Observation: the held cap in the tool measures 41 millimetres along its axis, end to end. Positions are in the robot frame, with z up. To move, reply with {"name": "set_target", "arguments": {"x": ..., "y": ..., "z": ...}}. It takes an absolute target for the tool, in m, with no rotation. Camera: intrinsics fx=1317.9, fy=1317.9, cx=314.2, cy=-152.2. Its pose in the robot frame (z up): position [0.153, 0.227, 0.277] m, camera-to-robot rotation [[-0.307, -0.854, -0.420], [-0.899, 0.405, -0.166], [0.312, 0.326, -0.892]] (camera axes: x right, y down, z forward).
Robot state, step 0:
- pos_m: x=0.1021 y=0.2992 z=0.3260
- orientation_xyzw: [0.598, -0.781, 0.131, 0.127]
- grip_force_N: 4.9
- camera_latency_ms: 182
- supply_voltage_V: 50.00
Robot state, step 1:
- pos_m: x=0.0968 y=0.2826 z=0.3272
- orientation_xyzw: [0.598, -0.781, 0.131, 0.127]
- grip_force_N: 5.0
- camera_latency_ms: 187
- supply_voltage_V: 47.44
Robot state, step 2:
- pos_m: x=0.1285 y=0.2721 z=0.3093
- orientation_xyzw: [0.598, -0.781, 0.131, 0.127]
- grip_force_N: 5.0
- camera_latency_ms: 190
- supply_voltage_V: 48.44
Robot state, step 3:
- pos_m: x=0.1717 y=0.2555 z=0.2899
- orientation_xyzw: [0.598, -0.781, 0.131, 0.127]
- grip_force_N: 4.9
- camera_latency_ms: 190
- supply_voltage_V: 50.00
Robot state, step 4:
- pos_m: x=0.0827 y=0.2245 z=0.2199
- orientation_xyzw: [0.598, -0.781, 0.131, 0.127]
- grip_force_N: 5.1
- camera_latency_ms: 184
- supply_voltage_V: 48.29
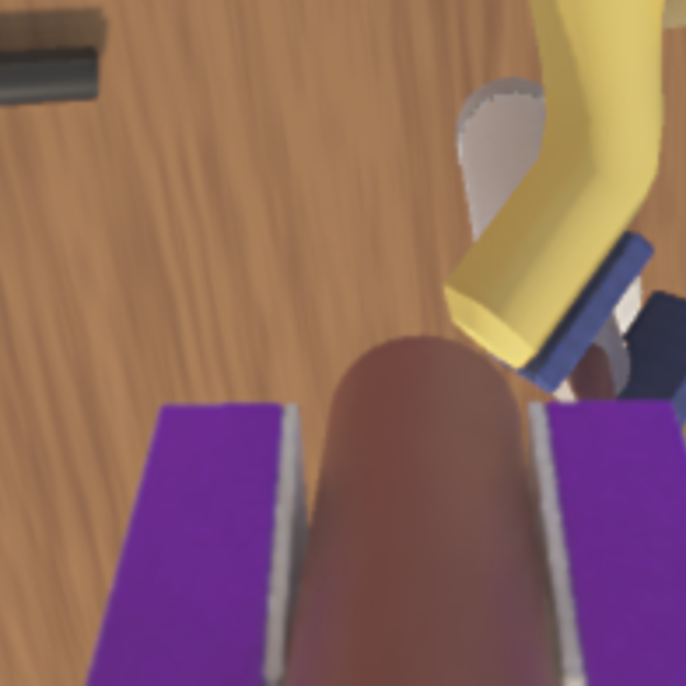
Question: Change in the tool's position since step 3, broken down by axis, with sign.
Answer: x=-0.0890 y=-0.0310 z=-0.0700

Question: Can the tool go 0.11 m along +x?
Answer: {"name": "set_target", "arguments": {"x": 0.1927, "y": 0.2245, "z": 0.2199}}
